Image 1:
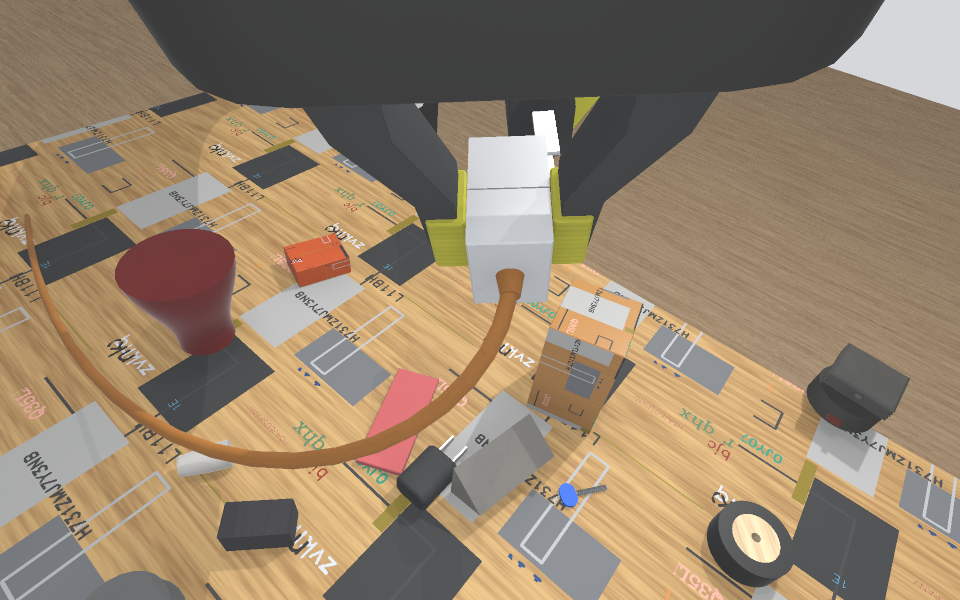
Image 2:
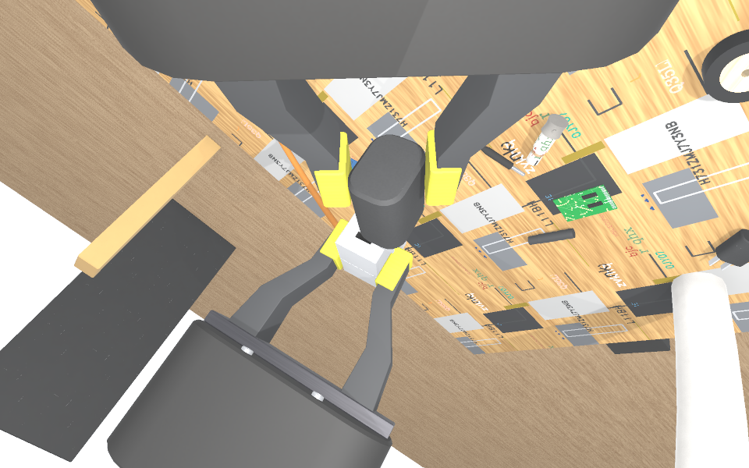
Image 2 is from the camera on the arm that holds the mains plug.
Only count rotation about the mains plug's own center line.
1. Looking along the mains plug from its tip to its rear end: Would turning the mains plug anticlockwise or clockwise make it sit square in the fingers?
Clockwise

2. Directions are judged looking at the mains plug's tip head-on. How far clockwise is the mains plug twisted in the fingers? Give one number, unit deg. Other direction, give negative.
-30

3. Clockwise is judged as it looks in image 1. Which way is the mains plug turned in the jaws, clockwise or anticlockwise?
Anticlockwise
